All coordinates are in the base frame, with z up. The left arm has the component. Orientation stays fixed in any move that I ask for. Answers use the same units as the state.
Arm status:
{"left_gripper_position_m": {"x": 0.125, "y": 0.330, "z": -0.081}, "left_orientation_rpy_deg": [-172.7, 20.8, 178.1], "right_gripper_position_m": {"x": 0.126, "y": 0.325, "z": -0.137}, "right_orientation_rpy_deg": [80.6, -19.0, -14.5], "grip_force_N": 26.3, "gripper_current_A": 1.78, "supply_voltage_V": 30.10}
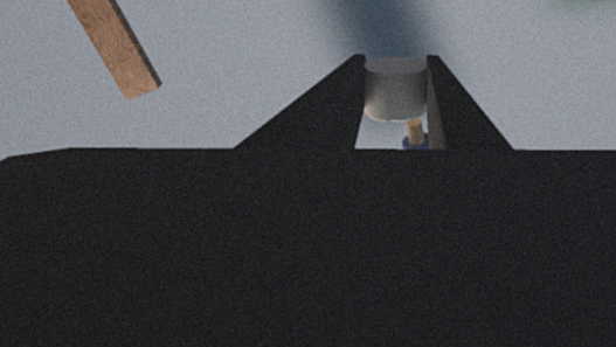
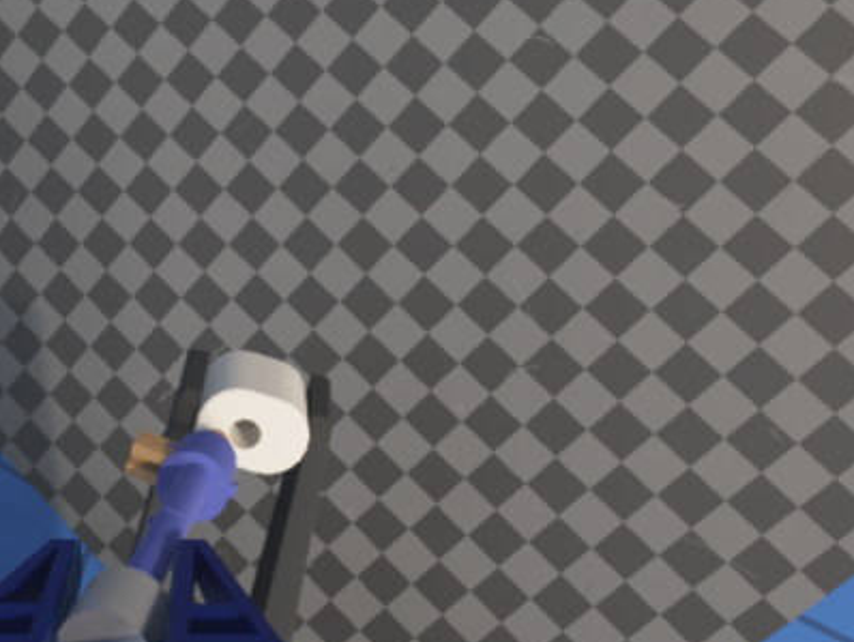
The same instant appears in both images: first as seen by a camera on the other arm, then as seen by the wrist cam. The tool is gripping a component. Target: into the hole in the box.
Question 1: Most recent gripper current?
1.78 A
